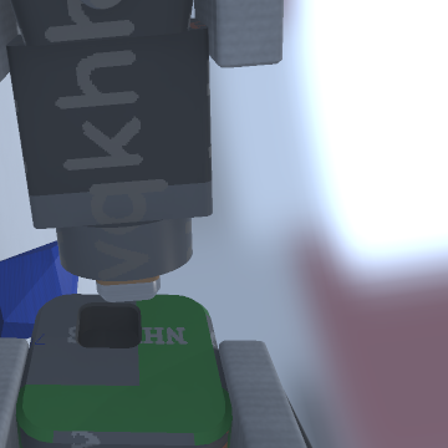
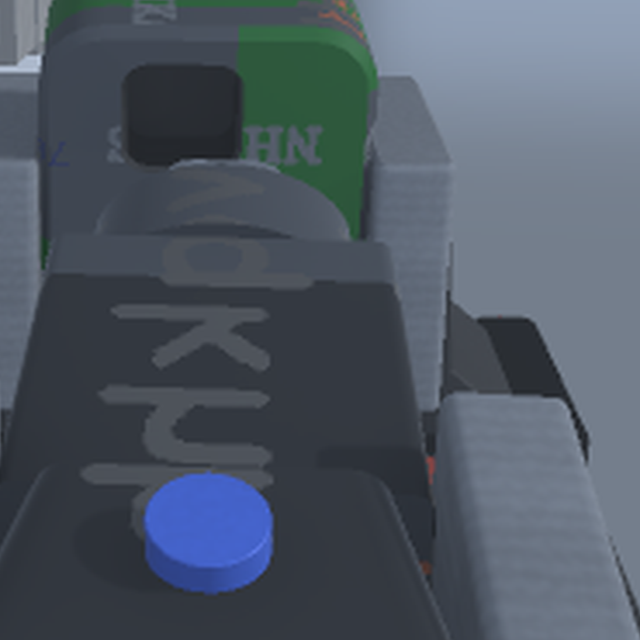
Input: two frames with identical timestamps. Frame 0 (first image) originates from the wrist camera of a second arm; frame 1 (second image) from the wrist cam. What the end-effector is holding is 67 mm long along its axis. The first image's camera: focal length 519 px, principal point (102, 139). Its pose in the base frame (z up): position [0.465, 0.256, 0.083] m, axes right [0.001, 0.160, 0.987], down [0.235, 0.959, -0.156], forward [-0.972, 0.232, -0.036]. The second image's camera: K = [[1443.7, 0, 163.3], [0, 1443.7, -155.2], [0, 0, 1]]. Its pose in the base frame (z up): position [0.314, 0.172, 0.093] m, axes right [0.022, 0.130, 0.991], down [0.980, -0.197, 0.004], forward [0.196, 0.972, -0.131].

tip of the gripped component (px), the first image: (128, 285)
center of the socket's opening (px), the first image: (108, 324)
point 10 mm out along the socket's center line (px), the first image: (108, 282)
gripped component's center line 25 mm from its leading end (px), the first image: (117, 161)
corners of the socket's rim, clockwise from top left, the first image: (81, 304), (137, 304), (139, 346), (76, 345)
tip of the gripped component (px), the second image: (223, 202)
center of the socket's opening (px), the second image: (181, 119)
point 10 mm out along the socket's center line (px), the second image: (184, 170)
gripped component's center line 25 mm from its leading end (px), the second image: (218, 363)
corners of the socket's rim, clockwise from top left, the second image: (126, 68), (240, 69), (236, 168), (125, 168)
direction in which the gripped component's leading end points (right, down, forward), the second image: [0.06, -0.30, 0.95]
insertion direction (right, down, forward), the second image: [-0.02, -0.33, 0.94]
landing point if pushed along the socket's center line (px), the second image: (218, 142)
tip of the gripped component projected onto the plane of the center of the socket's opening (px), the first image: (128, 334)
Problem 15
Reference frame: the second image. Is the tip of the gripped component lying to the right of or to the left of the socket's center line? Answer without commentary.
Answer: right
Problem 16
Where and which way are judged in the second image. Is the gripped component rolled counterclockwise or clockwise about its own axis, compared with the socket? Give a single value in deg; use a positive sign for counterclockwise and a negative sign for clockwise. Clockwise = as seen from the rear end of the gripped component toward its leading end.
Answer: +1
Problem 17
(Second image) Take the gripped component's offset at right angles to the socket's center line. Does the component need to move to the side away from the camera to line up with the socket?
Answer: No
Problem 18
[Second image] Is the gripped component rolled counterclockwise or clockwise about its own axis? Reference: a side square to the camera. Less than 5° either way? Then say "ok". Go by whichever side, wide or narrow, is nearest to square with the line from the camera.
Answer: ok
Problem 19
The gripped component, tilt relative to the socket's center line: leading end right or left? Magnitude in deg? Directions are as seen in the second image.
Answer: 4° right
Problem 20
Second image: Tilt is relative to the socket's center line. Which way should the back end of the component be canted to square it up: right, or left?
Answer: It should be canted right.
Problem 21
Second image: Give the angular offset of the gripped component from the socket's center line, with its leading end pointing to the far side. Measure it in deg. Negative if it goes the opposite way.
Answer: +2
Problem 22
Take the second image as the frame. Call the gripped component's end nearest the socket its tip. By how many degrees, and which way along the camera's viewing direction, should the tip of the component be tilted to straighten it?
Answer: 2° toward the camera
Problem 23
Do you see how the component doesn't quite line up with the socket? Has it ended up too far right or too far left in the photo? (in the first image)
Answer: It's ended up too far right.
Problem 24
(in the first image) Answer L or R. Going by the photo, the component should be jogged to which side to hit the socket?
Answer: L
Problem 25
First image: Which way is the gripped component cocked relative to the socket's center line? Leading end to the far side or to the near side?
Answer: near side
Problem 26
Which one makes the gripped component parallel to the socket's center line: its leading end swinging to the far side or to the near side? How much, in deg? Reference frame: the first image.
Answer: 2° to the far side
